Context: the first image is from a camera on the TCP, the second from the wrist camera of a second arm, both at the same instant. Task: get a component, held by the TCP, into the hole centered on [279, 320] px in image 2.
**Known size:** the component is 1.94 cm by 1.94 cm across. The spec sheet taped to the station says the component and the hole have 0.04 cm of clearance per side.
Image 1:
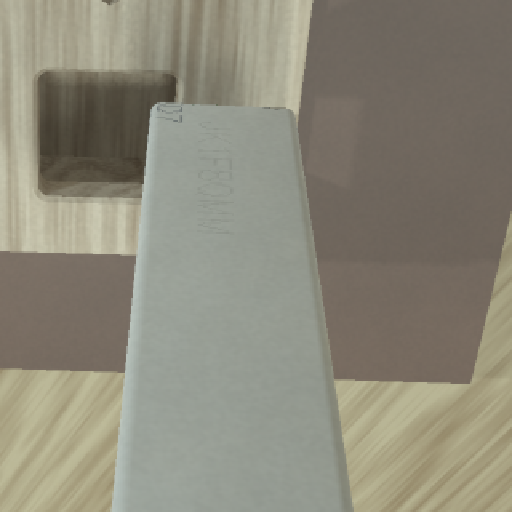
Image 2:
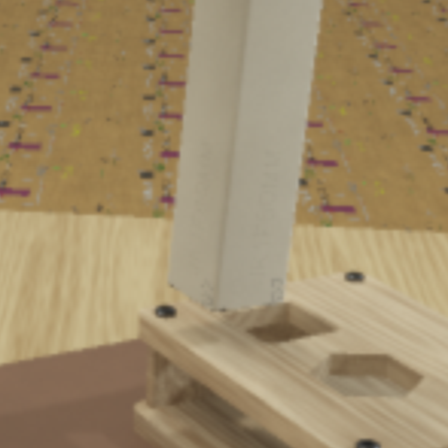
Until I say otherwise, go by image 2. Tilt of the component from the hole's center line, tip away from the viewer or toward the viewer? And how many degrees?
2° toward
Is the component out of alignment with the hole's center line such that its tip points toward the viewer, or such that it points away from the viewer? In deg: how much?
2° toward
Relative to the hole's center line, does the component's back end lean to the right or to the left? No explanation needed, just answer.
Right
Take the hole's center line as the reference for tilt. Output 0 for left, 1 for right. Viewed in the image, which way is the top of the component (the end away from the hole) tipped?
1
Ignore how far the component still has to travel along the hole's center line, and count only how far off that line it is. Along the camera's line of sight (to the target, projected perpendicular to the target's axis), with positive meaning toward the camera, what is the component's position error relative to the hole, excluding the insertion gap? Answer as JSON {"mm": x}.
{"mm": 9.2}
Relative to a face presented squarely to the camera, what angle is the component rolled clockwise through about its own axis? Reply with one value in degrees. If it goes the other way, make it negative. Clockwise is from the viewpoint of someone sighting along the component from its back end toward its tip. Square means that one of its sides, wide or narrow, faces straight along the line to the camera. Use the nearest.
-35
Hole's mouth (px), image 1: (106, 138)
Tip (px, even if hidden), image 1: (217, 168)
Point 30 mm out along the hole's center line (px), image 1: (102, 240)
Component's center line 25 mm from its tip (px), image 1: (219, 261)
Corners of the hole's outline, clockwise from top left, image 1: (37, 72), (179, 75), (171, 201), (37, 197)
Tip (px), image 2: (225, 294)
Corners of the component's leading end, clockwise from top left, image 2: (167, 284), (236, 277), (282, 304), (212, 312)
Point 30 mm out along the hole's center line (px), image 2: (289, 197)
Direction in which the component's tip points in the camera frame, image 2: [-0.13, 0.93, 0.35]
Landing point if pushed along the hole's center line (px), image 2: (222, 332)
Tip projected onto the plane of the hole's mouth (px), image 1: (213, 140)
